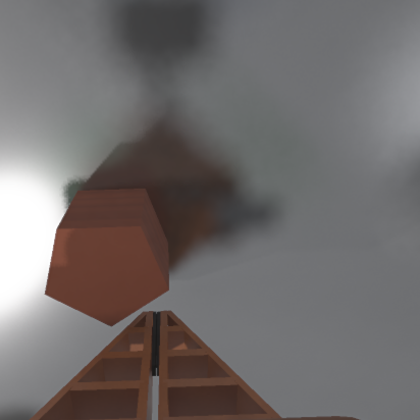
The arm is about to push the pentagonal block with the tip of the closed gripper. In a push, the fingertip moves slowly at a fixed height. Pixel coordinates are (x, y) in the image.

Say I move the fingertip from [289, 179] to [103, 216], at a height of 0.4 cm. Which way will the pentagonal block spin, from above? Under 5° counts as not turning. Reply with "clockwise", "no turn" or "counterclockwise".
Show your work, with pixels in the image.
In the image, it goes mostly left.
The center of mass is at [110, 250]. Projected to the push's height, it's at [114, 236].
The push's line passes above the center of mass.
Pushing left, above the center of mass, turns it counterclockwise.
Answer: counterclockwise
